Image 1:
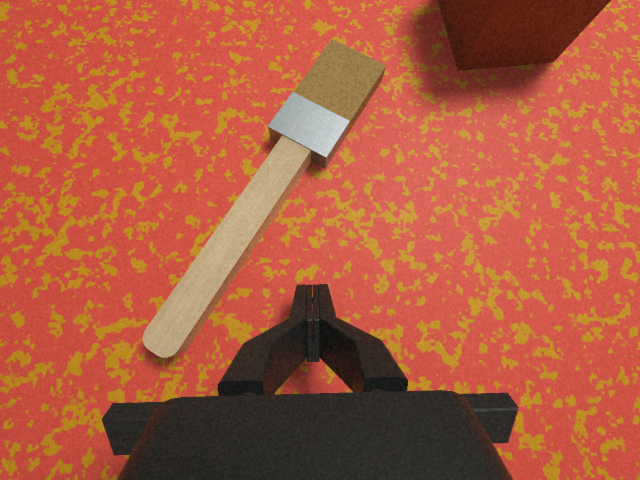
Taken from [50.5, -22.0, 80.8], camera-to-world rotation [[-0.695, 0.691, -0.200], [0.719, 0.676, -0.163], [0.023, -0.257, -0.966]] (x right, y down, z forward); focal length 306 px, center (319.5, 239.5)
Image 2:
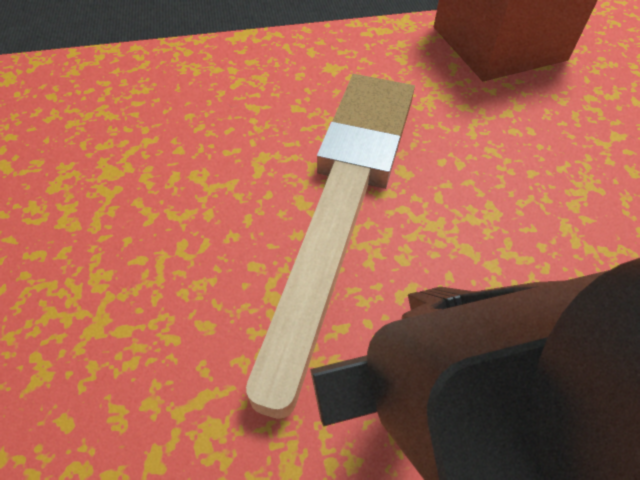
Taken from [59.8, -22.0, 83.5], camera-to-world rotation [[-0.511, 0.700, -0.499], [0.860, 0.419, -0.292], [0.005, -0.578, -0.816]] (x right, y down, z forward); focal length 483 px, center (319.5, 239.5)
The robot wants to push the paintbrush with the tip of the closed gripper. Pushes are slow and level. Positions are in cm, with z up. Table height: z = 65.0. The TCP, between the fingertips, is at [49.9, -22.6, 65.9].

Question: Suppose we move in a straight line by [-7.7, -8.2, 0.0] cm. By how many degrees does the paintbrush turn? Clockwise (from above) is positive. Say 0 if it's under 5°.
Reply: -13

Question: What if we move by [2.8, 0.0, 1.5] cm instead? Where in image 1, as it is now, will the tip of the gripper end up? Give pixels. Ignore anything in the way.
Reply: [264, 351]

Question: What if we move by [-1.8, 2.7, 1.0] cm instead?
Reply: [383, 315]
